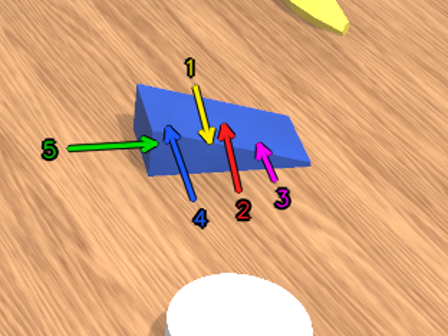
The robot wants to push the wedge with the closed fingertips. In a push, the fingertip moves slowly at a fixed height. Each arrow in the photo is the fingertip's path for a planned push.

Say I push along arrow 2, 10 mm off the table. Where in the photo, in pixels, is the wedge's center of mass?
[200, 133]

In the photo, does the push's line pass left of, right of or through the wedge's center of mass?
Right of it

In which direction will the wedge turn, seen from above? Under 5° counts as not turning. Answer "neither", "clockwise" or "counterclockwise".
counterclockwise
